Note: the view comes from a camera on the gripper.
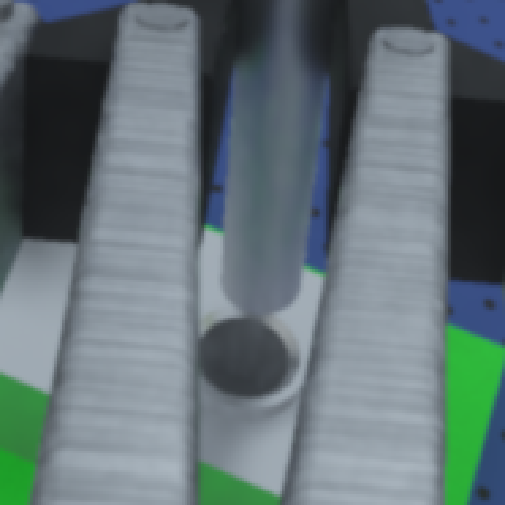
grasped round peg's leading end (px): (260, 281)
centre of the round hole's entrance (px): (245, 350)
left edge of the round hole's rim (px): (199, 338)
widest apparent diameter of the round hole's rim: 95 px
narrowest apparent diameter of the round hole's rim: 78 px
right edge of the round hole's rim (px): (290, 363)
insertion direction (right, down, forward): [-0.18, 0.78, 0.59]
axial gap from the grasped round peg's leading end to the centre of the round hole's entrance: 9.9 mm
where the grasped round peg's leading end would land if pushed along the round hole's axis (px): (248, 326)

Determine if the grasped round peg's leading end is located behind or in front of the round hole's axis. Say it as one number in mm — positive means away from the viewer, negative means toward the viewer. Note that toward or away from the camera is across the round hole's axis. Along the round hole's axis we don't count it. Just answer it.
4.0

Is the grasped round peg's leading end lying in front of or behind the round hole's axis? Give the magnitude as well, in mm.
behind, 4.0 mm

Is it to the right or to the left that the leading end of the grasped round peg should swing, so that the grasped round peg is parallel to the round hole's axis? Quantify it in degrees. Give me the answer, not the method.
left, 6 deg
